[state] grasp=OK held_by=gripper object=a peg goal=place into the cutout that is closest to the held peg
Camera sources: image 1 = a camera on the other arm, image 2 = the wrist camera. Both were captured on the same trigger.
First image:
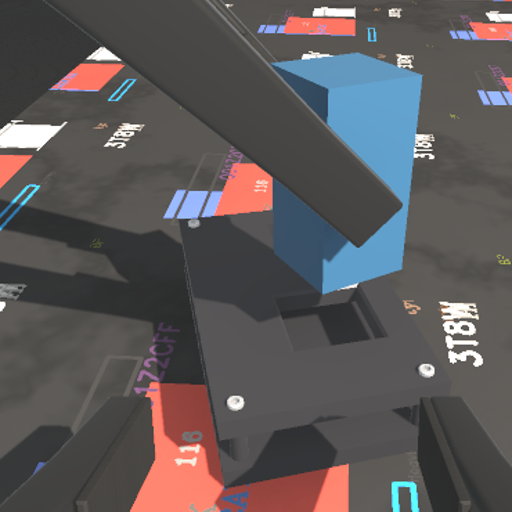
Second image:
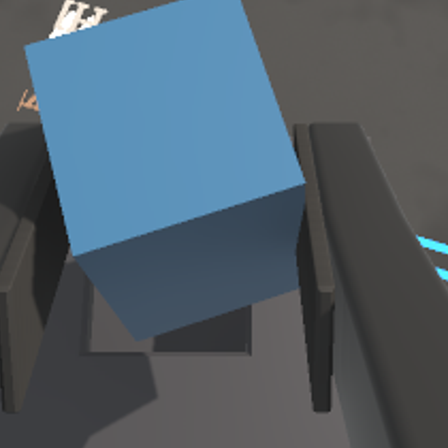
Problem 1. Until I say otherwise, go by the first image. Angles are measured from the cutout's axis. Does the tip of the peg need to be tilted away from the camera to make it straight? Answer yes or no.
yes
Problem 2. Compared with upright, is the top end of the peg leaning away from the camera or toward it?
away
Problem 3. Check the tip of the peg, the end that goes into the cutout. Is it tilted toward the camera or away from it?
Toward the camera
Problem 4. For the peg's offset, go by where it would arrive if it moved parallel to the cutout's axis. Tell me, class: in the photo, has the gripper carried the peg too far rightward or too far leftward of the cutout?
It has carried it too far rightward.
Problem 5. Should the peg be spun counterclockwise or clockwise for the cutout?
Clockwise
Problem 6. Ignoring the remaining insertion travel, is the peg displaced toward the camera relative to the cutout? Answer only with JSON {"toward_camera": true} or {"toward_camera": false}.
{"toward_camera": true}
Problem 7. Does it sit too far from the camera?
No.
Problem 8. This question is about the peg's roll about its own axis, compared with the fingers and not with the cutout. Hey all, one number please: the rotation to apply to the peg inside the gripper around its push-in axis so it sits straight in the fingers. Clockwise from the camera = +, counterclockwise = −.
17.2°
